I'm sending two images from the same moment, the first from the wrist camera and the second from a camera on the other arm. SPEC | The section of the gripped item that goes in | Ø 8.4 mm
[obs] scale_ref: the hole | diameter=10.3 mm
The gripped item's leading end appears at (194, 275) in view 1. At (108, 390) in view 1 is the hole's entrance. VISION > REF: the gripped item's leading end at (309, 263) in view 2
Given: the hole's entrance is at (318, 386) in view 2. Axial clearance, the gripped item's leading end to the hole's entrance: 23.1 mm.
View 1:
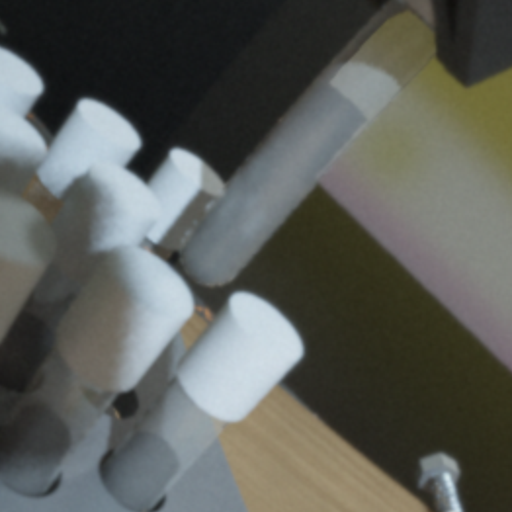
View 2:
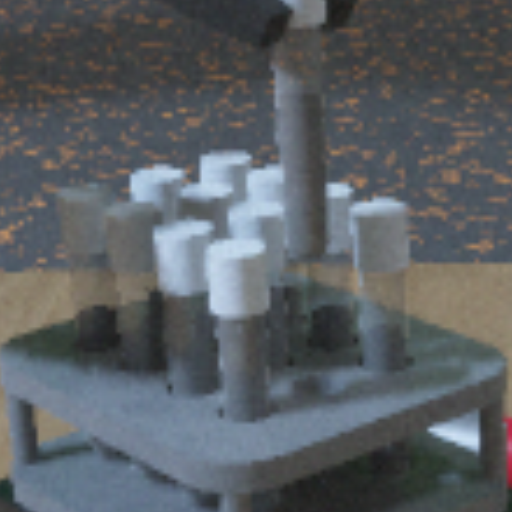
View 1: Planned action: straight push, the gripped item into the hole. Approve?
Yes. It's lined up and straight, so push it straight in.
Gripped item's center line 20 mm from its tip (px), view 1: (291, 159)
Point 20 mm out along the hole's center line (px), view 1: (183, 293)
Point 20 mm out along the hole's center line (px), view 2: (312, 280)
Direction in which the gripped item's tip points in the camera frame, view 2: [0.01, 0.93, 0.36]
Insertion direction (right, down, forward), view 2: [0.00, 0.93, 0.36]
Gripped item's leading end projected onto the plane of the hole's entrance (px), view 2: (316, 385)
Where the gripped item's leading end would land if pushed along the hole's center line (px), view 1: (105, 389)
